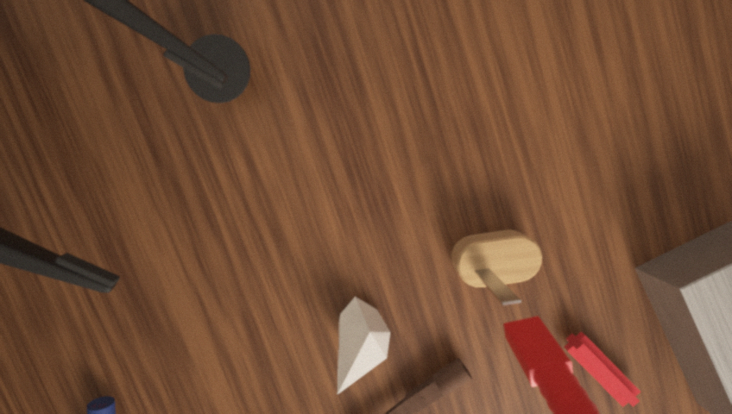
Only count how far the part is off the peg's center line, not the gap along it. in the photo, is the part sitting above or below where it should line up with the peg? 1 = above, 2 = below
2
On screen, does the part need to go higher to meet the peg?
Yes
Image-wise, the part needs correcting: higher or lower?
Higher
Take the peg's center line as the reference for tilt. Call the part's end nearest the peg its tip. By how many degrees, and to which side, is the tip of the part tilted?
2° to the left
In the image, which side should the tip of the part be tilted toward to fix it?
Right
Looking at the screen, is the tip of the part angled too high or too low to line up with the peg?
Too high
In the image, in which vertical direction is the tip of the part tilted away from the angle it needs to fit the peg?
Up
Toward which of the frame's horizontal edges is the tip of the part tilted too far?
Toward the top edge
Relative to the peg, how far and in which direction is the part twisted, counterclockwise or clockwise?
It's twisted 5° counterclockwise.
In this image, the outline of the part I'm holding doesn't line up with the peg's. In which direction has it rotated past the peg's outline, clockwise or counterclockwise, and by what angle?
Counterclockwise, 5°.
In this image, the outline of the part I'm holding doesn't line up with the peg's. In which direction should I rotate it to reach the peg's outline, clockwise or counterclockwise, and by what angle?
Clockwise, 5°.
